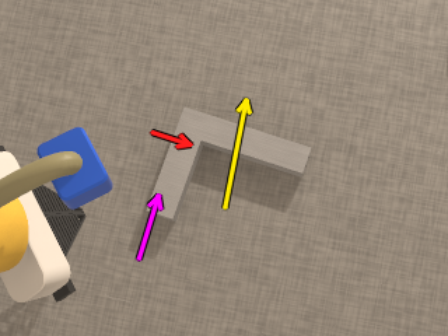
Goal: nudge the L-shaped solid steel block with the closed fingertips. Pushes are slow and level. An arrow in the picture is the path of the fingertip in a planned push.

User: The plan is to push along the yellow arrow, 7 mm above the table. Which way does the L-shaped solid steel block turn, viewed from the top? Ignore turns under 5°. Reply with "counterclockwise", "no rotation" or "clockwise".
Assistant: counterclockwise
